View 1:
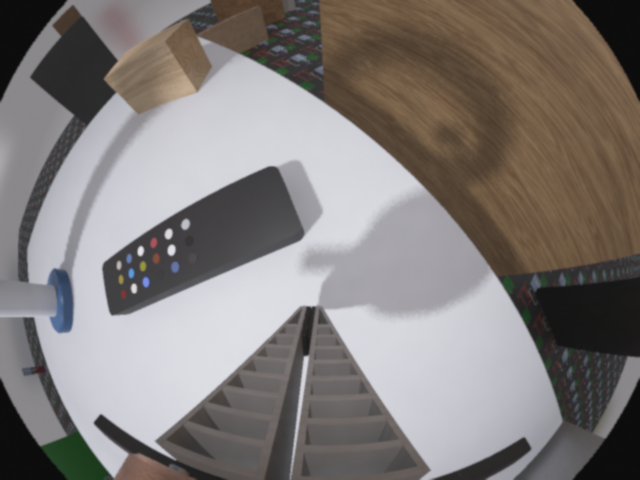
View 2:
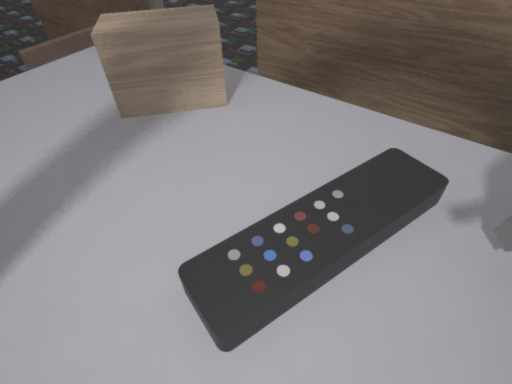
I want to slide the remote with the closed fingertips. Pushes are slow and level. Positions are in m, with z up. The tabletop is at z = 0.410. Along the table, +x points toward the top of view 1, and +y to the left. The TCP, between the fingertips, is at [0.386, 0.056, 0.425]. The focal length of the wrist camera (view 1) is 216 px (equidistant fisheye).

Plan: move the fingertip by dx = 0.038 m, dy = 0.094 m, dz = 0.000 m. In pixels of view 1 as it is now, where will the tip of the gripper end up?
[175, 247]

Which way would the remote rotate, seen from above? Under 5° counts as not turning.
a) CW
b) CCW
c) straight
b

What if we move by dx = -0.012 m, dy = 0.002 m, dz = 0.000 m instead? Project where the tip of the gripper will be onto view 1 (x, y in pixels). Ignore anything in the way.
[308, 337]

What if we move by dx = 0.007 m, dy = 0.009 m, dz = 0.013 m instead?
[291, 306]
